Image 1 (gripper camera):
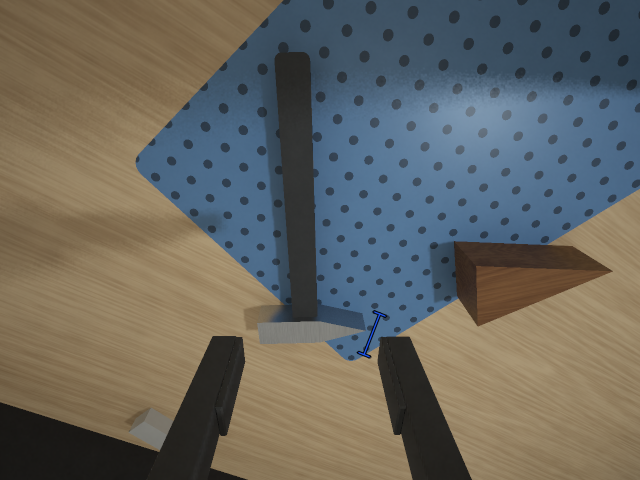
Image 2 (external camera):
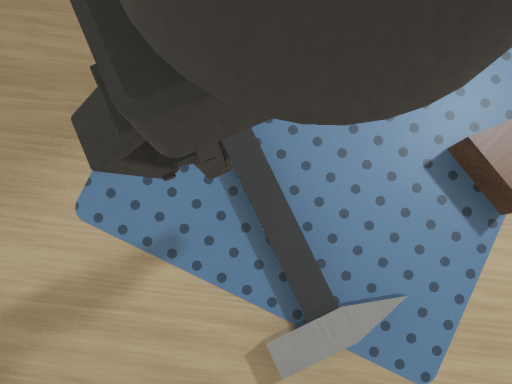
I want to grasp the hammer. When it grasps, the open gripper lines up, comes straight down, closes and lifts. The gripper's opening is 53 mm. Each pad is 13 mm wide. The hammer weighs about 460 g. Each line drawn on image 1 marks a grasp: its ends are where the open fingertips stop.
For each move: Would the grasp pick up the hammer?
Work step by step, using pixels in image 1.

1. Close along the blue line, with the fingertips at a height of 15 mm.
Open fingertips: [364, 354] and [379, 314]
Way in: clear.
Between the pads: nothing. They close 5 mm to the side of it.
Answer: No
